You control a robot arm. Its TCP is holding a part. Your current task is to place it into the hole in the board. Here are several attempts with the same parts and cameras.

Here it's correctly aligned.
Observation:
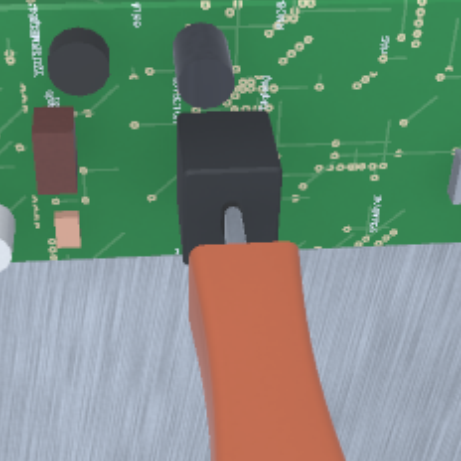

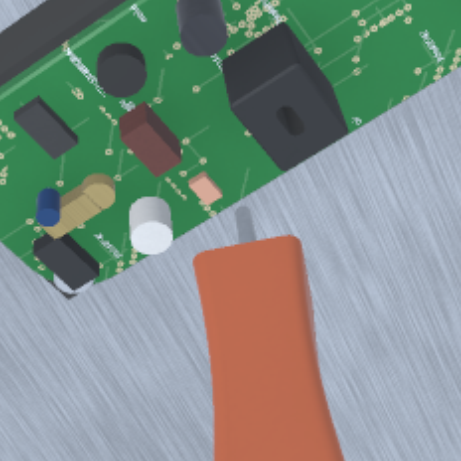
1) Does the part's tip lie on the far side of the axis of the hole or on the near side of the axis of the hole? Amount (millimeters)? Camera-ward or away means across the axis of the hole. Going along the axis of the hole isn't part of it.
4.6 mm to the near side
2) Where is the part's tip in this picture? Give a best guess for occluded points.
(244, 218)
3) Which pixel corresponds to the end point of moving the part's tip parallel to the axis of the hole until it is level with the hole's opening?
(222, 110)

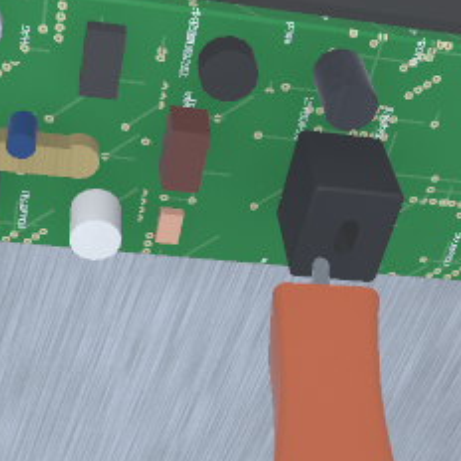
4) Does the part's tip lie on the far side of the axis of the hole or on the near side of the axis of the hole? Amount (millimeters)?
0.9 mm to the far side
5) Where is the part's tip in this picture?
(319, 271)
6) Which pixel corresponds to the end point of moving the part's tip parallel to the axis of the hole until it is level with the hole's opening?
(314, 251)

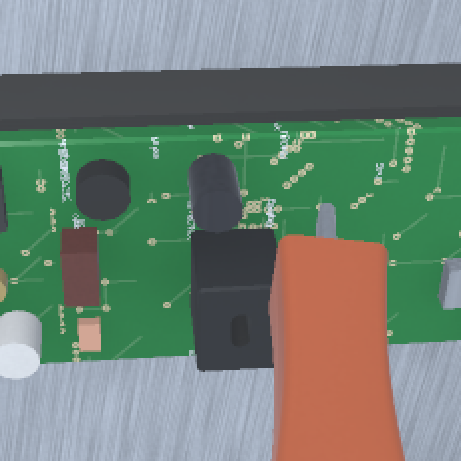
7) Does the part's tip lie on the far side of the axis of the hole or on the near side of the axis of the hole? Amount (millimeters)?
18.1 mm to the near side
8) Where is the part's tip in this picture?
(325, 215)
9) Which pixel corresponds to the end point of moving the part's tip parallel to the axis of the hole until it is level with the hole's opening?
(321, 202)

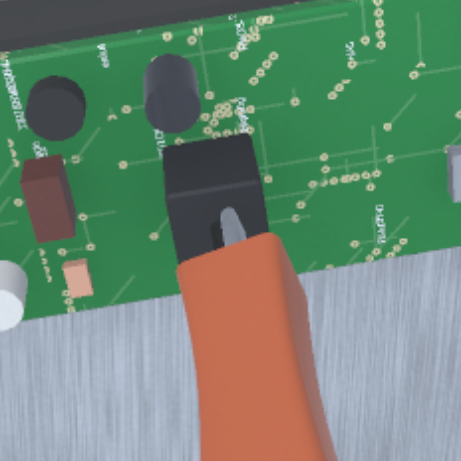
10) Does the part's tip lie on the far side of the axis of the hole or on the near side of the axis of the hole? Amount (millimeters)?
2.8 mm to the near side
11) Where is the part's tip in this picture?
(232, 220)
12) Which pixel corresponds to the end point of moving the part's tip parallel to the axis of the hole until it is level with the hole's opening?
(231, 218)

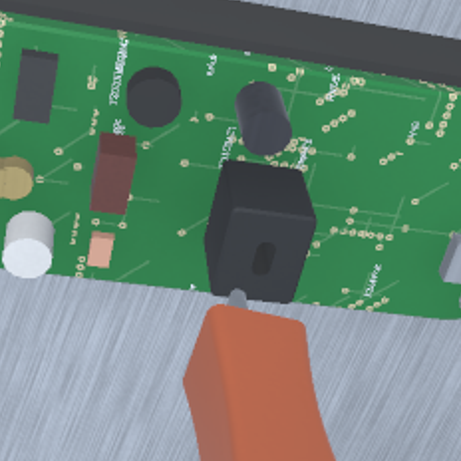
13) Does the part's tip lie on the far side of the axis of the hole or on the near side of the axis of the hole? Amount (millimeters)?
1.0 mm to the near side
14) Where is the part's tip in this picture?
(233, 302)
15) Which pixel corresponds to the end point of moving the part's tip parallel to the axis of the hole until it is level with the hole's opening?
(226, 260)

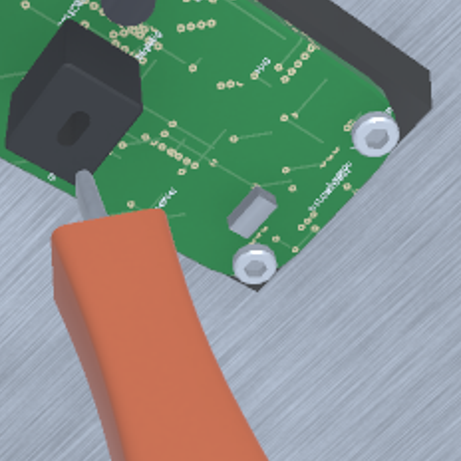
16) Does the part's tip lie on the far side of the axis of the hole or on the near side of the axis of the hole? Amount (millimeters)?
1.7 mm to the near side
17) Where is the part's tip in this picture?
(82, 183)
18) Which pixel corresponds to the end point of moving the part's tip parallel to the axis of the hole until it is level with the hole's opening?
(83, 117)

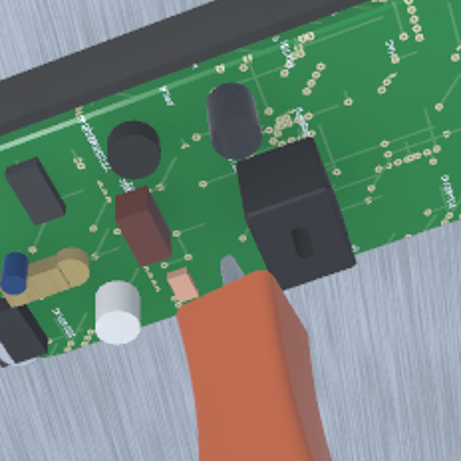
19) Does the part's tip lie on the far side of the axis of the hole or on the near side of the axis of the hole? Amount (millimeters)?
5.9 mm to the near side
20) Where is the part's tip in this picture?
(232, 268)
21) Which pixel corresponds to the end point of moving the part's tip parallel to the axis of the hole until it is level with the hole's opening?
(226, 223)
